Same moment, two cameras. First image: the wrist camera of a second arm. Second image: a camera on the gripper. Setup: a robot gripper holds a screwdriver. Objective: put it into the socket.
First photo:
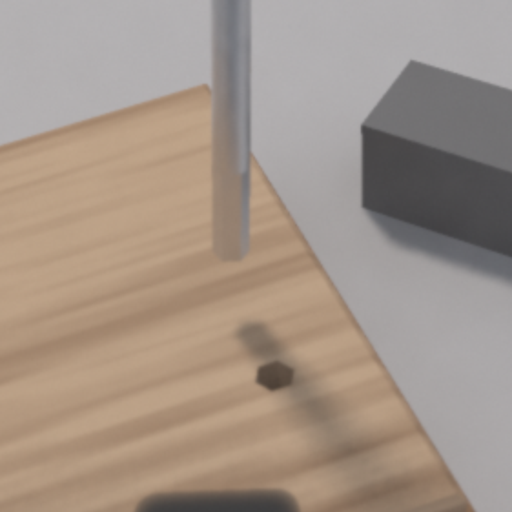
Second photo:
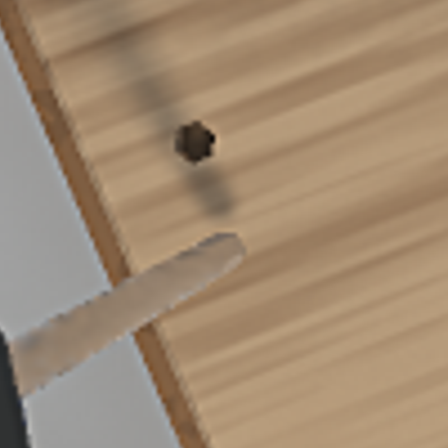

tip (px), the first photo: [231, 252]
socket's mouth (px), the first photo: [274, 375]
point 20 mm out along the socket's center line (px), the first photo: [265, 208]
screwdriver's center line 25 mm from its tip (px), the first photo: [230, 14]
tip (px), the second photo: [227, 249]
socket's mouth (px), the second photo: [194, 142]
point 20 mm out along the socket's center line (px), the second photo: [156, 142]
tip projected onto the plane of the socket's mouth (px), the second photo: [237, 246]
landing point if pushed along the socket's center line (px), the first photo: [234, 304]
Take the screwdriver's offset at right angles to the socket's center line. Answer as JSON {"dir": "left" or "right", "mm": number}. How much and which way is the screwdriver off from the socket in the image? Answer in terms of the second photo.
{"dir": "right", "mm": 3.5}
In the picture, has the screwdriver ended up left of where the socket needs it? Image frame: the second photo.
No
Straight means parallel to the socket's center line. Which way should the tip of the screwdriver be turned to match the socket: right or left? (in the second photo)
Left
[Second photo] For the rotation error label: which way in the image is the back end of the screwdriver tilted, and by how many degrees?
Left, 3°
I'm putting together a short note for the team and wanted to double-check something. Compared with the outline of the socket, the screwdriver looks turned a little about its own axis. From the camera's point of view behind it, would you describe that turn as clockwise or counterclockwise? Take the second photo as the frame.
Clockwise
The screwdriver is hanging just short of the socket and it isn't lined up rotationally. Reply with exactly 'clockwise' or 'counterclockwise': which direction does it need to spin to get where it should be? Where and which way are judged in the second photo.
counterclockwise
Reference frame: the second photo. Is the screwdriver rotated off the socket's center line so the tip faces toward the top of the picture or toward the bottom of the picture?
up
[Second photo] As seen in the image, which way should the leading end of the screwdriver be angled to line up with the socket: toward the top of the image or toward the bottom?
bottom
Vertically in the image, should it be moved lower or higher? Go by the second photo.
Higher
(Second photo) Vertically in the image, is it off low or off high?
Low
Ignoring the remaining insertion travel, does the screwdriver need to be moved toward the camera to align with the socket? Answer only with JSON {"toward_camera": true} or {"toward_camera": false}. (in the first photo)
{"toward_camera": true}
